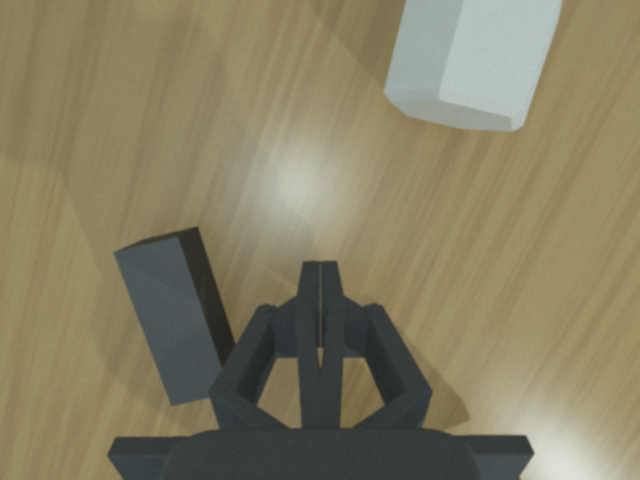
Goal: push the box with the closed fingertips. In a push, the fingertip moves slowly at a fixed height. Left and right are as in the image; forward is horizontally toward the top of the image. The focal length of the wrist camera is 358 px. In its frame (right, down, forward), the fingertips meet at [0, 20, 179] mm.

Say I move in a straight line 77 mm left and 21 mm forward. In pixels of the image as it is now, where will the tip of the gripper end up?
[162, 238]

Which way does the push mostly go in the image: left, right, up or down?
left

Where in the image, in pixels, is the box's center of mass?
[184, 314]

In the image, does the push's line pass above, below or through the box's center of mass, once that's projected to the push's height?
Above it

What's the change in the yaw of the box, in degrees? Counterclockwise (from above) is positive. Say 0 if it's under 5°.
43

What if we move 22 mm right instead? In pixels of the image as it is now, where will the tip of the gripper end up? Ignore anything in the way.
[363, 279]

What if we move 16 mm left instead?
[288, 279]

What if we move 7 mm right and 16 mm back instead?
[334, 308]

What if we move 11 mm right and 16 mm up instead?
[344, 291]

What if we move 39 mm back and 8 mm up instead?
[320, 358]

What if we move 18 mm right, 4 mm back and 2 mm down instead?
[355, 285]
